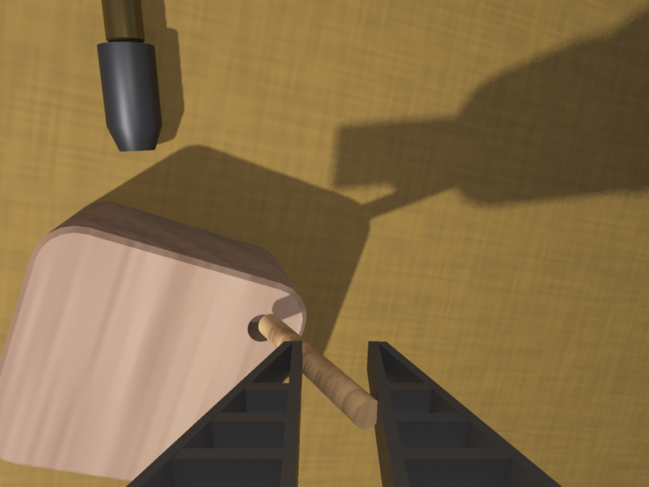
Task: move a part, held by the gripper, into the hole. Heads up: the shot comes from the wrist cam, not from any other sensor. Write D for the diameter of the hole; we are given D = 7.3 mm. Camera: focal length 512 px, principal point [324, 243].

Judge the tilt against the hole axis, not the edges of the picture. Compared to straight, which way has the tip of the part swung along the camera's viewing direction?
Toward the camera
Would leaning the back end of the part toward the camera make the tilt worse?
No
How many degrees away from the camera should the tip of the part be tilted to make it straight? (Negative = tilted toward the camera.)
6°
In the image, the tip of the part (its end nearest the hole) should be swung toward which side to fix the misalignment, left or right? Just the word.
right
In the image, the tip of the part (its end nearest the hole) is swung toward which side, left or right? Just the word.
left
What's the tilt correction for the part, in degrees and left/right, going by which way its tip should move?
13° right
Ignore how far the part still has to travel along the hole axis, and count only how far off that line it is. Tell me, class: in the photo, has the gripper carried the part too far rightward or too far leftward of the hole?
It has carried it too far rightward.
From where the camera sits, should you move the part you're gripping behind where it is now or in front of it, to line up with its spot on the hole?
Behind
